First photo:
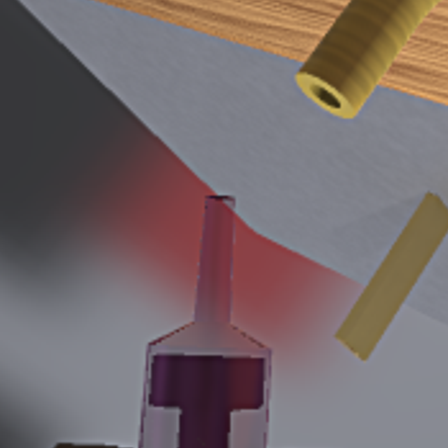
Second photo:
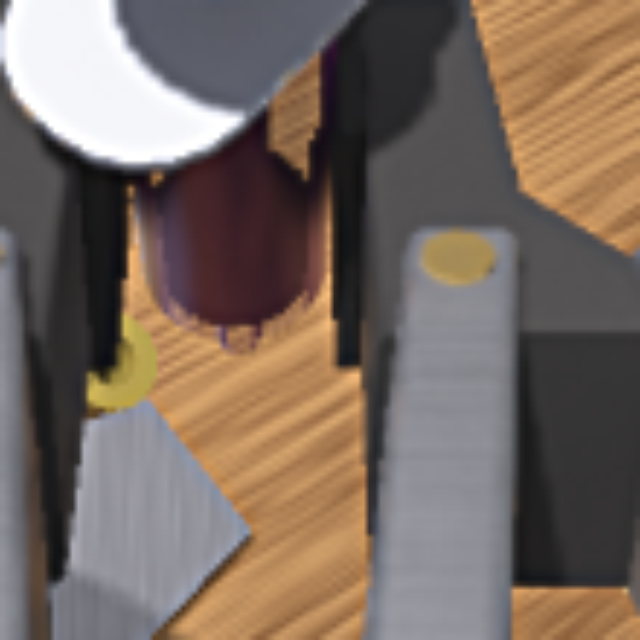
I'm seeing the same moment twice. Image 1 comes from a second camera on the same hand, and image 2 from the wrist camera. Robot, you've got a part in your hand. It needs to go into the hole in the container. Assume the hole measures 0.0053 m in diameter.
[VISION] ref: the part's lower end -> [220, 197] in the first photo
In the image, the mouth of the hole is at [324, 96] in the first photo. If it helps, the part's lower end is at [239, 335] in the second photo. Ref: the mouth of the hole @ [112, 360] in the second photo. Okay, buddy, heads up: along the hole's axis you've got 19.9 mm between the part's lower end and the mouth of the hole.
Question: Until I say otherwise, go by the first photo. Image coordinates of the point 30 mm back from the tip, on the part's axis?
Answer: [204, 432]
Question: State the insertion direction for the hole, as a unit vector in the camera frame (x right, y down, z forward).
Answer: [0.54, -0.78, 0.31]
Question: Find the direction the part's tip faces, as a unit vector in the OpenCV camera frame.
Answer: [0.04, -0.98, 0.20]
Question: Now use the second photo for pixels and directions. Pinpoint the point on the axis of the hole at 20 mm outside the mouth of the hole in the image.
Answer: [208, 325]
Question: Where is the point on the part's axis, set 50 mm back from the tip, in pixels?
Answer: [225, 89]
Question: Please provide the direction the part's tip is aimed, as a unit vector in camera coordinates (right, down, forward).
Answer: [0.00, 0.45, 0.89]
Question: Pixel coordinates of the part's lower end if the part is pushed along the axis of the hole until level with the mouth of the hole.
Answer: [143, 369]
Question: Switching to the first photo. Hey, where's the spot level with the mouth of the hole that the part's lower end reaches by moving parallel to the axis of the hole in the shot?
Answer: [304, 82]
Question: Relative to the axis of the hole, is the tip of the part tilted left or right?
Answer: left
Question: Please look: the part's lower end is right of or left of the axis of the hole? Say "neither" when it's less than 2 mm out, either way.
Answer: left
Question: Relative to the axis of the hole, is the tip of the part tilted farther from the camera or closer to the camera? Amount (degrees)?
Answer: closer, 2 degrees
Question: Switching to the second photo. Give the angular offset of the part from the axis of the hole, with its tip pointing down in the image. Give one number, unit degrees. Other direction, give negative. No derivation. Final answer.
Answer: 20
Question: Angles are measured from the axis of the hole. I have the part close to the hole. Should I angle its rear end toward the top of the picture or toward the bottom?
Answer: Bottom
